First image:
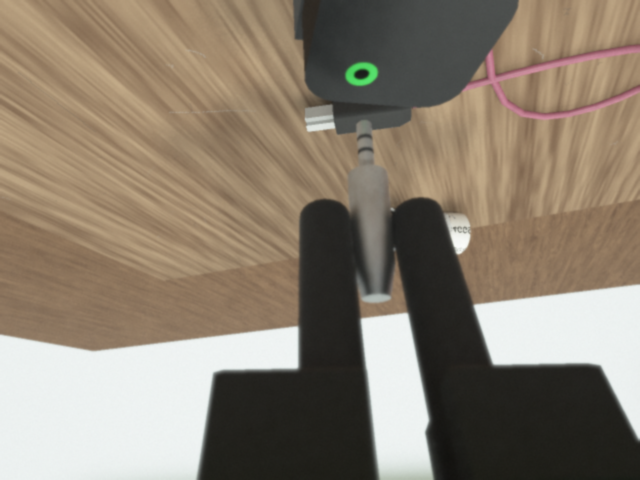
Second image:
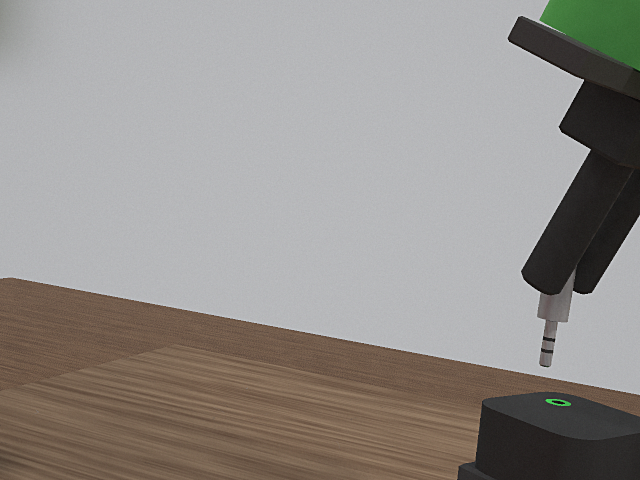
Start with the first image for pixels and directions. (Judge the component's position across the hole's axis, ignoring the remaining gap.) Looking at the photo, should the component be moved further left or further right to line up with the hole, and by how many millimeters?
Further right, 0.6 mm

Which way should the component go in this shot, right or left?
It should go right.

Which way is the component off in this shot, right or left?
It's off to the left.

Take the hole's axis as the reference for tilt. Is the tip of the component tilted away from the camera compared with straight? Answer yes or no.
yes

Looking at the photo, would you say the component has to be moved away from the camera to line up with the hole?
No

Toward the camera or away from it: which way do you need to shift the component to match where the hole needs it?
Toward
